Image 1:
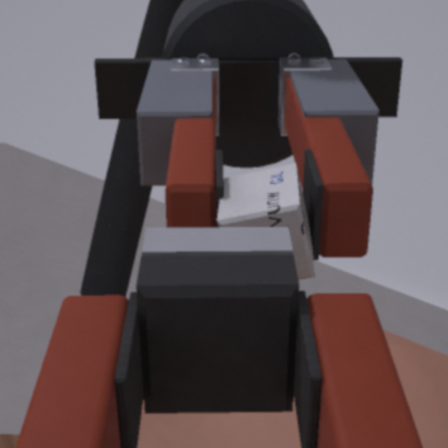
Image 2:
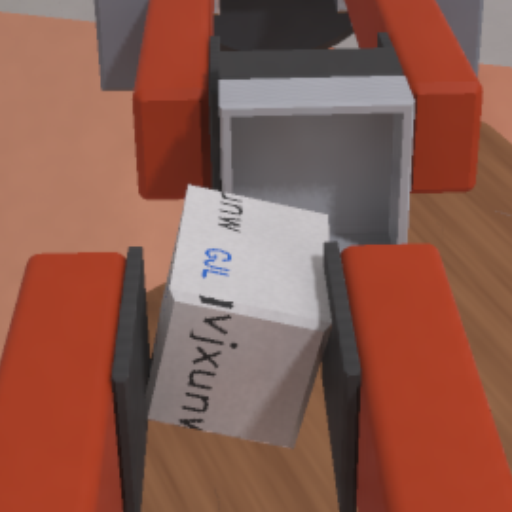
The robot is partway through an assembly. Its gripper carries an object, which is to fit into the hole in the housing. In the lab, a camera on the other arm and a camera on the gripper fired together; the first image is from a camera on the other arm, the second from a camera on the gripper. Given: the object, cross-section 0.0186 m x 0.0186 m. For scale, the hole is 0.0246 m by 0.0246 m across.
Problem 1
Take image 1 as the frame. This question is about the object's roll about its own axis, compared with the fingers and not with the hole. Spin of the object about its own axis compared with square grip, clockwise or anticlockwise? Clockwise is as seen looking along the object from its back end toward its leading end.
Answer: clockwise
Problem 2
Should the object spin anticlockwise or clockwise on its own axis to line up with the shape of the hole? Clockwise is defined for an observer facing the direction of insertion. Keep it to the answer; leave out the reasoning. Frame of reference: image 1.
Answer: anticlockwise
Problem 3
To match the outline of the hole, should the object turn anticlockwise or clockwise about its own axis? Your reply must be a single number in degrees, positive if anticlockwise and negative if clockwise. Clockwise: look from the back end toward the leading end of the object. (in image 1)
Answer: 14
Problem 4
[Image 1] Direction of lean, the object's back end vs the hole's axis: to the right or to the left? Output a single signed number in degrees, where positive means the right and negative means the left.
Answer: 3
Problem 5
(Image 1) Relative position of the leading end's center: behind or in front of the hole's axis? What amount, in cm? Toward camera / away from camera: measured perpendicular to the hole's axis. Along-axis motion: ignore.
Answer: behind, 0.14 cm
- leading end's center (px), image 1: [266, 250]
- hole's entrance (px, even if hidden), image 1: [217, 287]
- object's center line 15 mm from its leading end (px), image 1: [267, 222]
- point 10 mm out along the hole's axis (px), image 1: [217, 264]
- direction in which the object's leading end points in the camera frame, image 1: [-0.04, 0.48, -0.88]
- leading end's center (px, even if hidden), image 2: [243, 256]
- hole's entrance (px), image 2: [316, 191]
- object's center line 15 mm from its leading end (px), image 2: [238, 319]
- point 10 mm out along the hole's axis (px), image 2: [321, 224]
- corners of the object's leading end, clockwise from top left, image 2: [193, 188], [319, 215], [289, 319], [169, 294]
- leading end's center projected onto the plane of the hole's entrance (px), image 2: [240, 197]
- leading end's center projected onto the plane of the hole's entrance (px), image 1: [271, 290]
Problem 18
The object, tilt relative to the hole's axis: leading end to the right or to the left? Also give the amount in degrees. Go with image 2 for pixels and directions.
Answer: right, 4°
